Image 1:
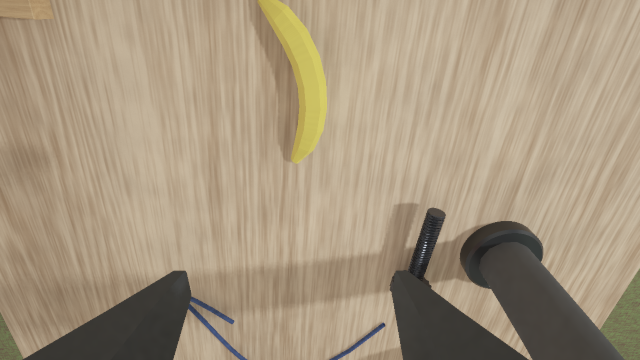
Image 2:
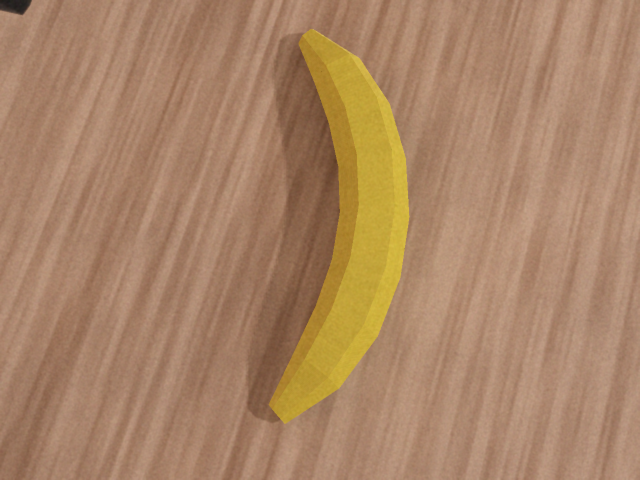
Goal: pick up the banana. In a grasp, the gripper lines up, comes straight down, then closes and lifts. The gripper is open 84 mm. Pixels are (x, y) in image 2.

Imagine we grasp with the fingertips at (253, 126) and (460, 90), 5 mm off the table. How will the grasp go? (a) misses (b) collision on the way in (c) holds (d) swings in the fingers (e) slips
c

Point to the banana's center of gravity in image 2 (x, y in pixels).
(354, 214)
